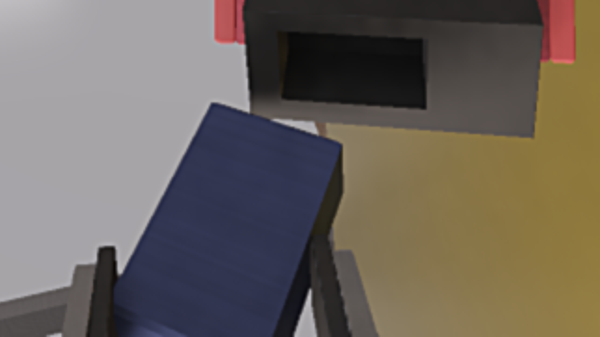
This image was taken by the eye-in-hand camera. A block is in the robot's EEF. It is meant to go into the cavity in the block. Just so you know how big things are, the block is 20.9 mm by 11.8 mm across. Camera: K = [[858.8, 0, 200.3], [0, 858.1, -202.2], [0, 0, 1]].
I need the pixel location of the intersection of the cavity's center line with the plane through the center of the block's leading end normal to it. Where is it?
[349, 114]

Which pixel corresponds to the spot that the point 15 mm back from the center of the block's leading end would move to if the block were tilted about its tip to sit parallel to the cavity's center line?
[267, 225]

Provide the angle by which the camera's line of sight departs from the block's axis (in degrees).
59

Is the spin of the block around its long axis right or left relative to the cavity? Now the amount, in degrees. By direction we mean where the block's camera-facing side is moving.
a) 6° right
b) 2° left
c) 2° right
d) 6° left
c

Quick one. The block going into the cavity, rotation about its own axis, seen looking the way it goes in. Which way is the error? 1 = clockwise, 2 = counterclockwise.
1

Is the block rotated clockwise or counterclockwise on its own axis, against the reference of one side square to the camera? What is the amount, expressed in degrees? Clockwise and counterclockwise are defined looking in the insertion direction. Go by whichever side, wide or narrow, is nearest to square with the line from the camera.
17° counterclockwise

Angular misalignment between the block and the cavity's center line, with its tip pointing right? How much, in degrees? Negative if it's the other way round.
14

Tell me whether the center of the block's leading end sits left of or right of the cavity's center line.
left

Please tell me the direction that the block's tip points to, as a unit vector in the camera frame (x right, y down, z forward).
[0.42, -0.53, 0.73]

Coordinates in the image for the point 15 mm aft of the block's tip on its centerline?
[241, 230]

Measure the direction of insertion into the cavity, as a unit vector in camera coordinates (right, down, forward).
[0.19, -0.40, 0.90]

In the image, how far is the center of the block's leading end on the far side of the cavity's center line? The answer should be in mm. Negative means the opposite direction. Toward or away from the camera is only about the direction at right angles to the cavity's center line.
7.8

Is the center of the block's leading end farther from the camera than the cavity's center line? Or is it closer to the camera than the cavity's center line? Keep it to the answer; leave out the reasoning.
farther

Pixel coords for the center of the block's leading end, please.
[278, 142]

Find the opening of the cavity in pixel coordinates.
[351, 70]

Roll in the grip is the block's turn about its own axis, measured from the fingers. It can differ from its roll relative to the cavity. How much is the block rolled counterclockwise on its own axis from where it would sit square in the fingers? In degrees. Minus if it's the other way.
5

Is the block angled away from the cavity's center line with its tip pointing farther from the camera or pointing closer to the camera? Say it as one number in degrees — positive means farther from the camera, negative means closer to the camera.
-11

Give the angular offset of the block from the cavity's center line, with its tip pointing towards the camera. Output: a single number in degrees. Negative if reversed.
11

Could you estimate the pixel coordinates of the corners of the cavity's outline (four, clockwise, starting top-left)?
[276, 30], [428, 38], [426, 109], [281, 99]

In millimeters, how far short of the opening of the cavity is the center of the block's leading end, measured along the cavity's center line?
9.4 mm
